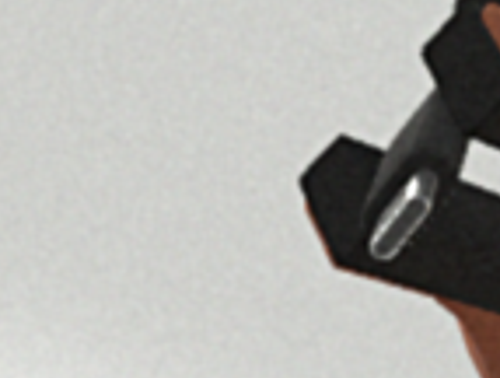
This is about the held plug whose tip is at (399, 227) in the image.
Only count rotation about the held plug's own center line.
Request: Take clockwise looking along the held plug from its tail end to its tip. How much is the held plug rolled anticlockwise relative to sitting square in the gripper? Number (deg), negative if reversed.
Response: -5

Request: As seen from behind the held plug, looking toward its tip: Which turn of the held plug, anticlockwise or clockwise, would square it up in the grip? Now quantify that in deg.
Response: Anticlockwise, 5°
